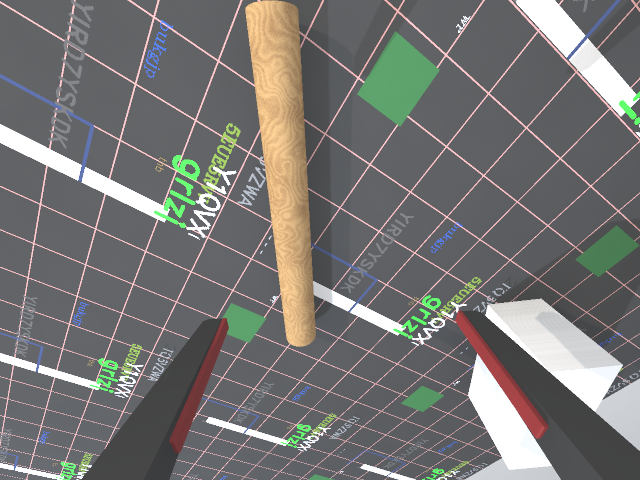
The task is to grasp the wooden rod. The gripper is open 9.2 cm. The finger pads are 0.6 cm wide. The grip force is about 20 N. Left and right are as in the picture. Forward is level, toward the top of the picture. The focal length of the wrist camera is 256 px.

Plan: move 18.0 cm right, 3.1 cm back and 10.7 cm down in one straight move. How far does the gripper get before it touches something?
About 14.6 cm

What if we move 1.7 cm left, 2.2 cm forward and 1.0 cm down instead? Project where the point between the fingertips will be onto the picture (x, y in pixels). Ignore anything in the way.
(298, 260)

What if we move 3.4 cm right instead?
(425, 317)

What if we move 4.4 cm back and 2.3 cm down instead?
(335, 348)
